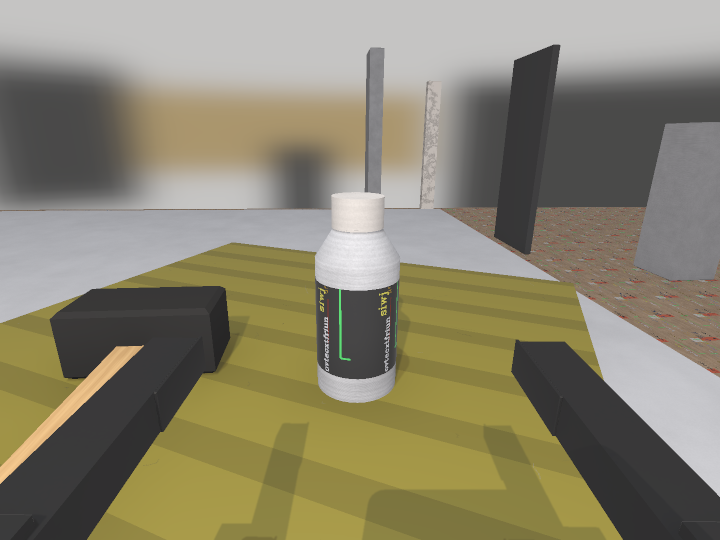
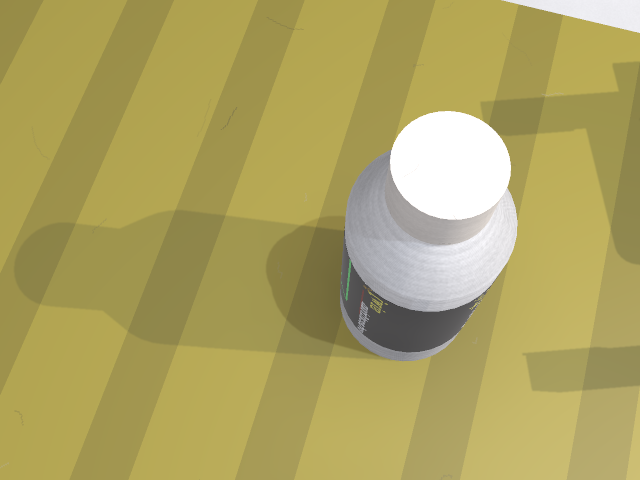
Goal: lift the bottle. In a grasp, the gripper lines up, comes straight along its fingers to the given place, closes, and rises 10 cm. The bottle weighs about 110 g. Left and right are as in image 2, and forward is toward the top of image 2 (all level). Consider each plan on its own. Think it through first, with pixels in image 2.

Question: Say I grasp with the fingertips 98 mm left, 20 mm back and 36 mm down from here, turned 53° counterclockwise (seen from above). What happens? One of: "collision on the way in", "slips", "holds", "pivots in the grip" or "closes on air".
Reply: Open fingertips: (391, 212) and (623, 345)
Their height above the table: 51 mm
Way in: a finger hits the bottle at (411, 176).
Answer: collision on the way in

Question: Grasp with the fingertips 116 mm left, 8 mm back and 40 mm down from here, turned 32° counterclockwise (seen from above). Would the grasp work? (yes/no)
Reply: Open fingertips: (361, 155) and (523, 344)
Their height above the table: 47 mm
Way in: clear.
The fingers overlap it by 16 mm from their tips.
Width at the pads: 43 mm
Once gripped, the pads press on it about 15° from head-on.
Weight: about 110 g
Center of mass: (418, 254)
The pads can hold that.
Answer: yes
